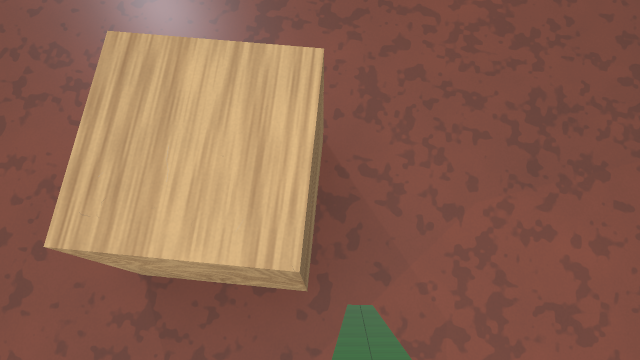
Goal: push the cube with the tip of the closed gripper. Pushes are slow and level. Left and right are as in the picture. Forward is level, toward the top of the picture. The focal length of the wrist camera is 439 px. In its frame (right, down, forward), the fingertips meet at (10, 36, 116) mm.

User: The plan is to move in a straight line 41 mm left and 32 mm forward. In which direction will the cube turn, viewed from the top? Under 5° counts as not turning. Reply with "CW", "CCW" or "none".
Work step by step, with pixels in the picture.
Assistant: The push goes from (359, 318) to (210, 200).
In the picture, it goes mostly left.
The center of mass is at (220, 178). Projected to the push's height, it's at (204, 154).
The push's line passes below the center of mass.
Pushing left, below the center of mass, turns it clockwise.
Answer: CW

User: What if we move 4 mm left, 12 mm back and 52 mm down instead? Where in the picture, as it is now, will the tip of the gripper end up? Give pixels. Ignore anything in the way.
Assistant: (337, 354)
